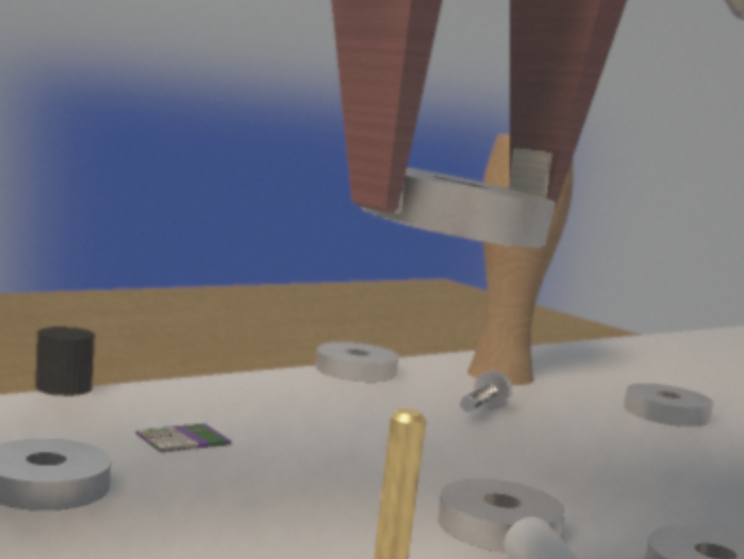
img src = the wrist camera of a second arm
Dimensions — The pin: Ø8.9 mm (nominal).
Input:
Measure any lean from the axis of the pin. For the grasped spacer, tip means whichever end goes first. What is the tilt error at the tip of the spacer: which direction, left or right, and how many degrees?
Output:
Left, 5°
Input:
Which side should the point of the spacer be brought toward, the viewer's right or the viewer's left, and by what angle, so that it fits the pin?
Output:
The viewer's right, 5°
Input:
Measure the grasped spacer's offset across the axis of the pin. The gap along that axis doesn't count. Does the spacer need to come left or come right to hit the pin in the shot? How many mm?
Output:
Left, 4.5 mm
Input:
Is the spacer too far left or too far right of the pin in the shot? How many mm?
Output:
Right, 4.5 mm
